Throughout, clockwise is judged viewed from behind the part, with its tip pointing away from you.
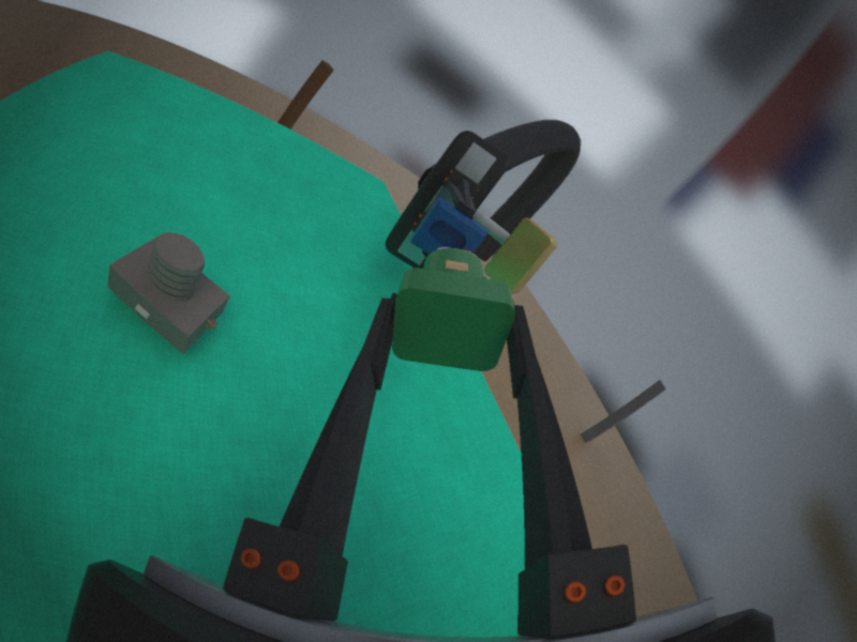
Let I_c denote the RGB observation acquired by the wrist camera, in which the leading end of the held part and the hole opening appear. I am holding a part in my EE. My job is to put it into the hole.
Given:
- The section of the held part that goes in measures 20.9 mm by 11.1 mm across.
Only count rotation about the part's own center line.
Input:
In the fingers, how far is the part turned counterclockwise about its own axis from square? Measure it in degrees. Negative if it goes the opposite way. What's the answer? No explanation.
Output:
-7

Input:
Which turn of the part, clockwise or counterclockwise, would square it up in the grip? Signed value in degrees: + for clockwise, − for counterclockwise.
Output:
-7
